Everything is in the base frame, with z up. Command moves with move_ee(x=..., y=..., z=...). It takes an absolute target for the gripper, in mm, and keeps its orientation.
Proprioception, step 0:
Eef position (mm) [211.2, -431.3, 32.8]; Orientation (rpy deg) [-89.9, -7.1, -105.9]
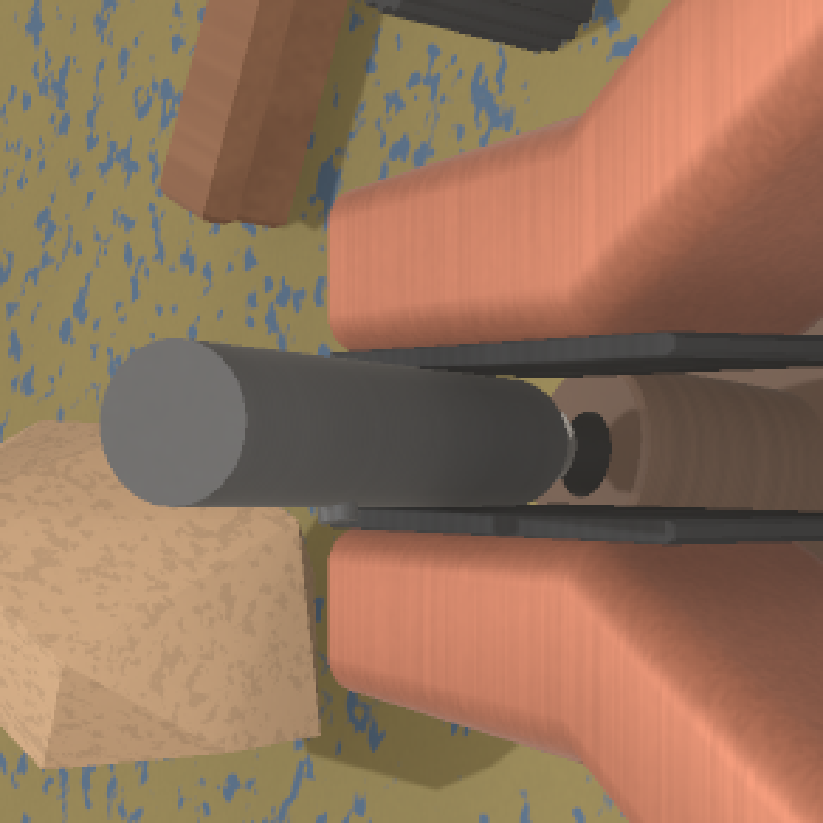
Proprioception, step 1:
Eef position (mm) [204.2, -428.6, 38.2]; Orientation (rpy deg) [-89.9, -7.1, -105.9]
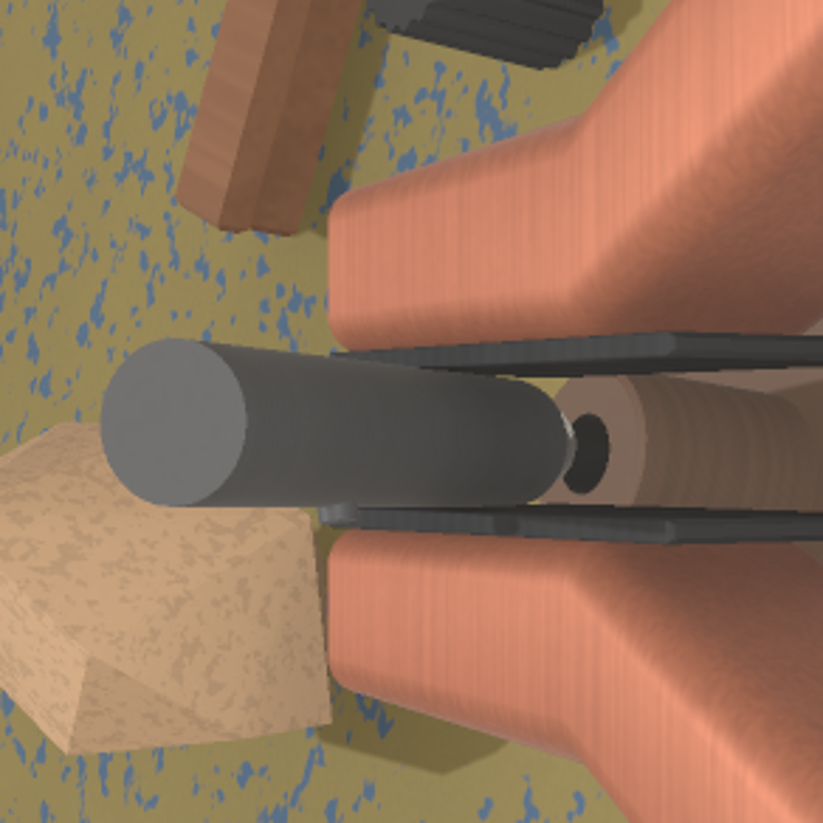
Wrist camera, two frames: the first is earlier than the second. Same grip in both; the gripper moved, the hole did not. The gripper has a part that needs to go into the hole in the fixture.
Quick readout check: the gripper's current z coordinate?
38.2
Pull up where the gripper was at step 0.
[211.2, -431.3, 32.8]
